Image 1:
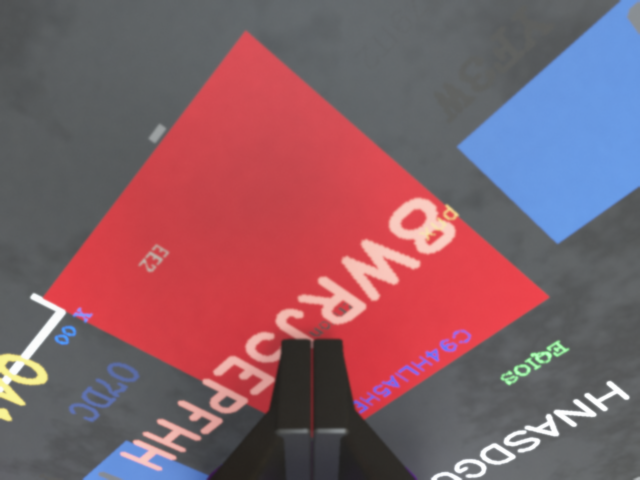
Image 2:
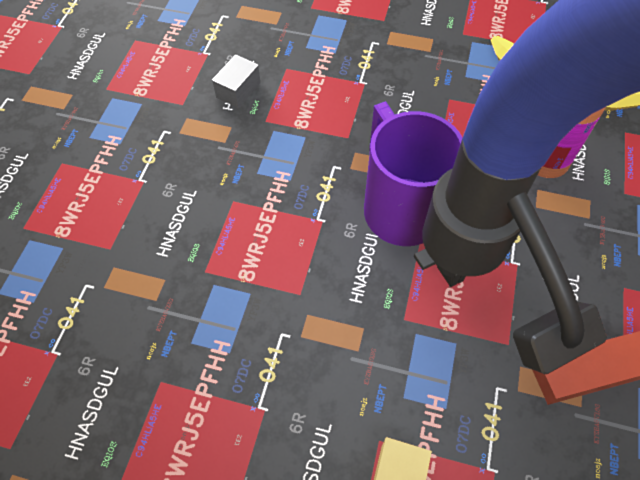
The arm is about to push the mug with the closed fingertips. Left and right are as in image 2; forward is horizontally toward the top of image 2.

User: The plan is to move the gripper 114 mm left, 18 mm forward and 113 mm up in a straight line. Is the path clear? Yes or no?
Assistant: No
